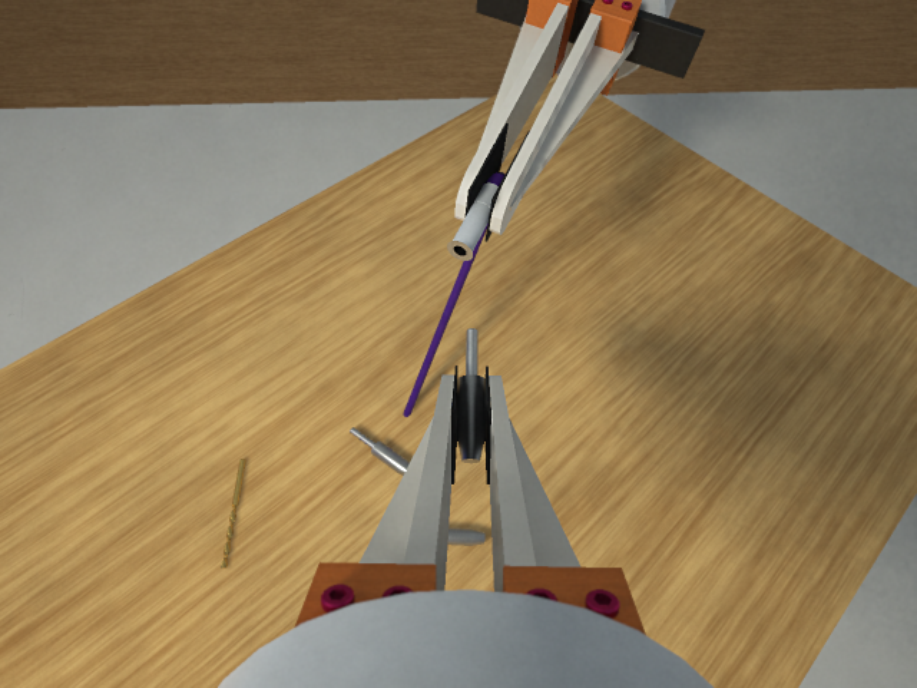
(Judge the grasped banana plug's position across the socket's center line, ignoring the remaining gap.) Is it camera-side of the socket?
No.

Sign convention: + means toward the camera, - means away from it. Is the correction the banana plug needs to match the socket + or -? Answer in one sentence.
The correction is +.

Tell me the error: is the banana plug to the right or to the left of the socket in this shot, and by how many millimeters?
To the right, 15.5 millimeters

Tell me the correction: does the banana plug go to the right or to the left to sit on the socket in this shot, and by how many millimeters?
To the left, 15.5 millimeters

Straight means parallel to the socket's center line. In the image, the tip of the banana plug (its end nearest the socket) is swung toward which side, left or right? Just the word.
left

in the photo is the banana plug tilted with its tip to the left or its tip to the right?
left
